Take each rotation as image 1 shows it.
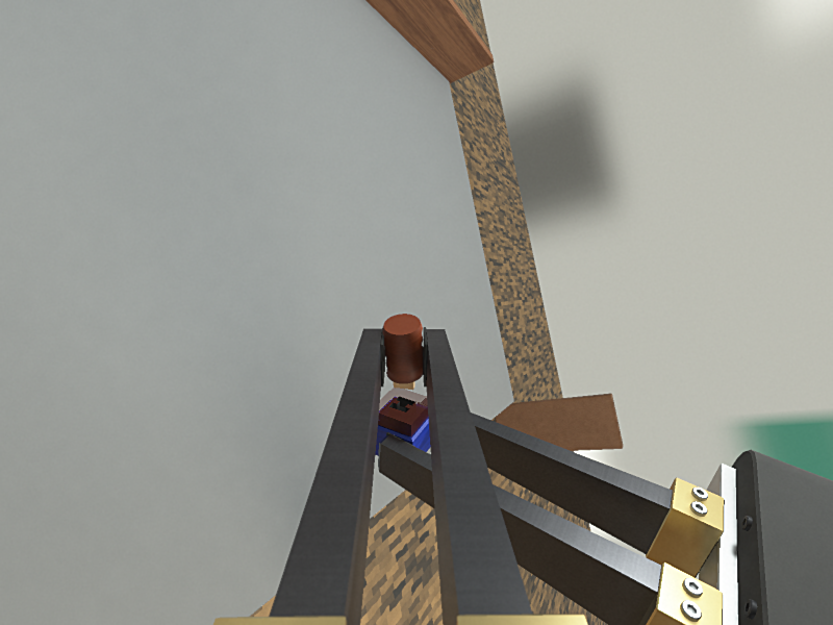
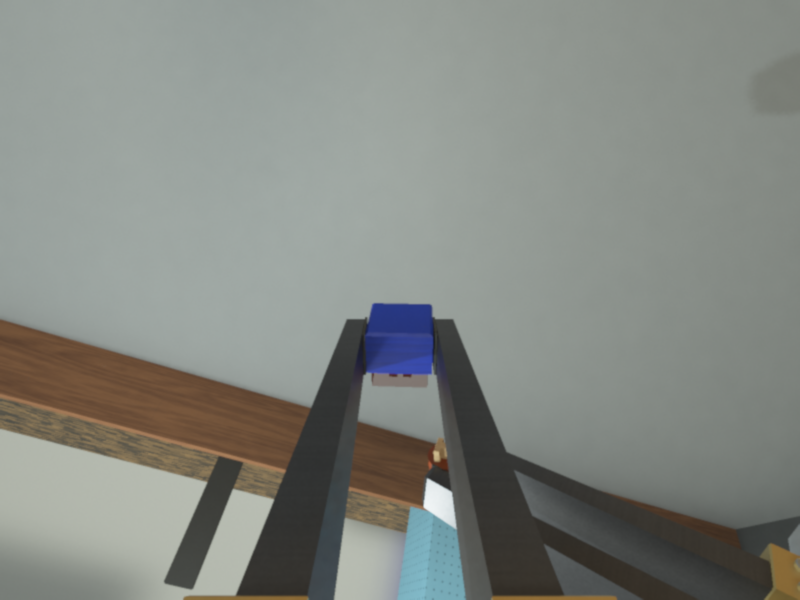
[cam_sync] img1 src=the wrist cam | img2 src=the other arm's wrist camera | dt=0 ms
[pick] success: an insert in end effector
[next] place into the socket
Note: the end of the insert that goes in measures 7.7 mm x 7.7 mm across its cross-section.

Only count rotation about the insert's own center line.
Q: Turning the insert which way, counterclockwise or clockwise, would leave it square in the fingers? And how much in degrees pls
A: 14.5 deg counterclockwise
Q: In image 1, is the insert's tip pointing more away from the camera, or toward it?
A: Away
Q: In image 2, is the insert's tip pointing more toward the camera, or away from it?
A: Toward
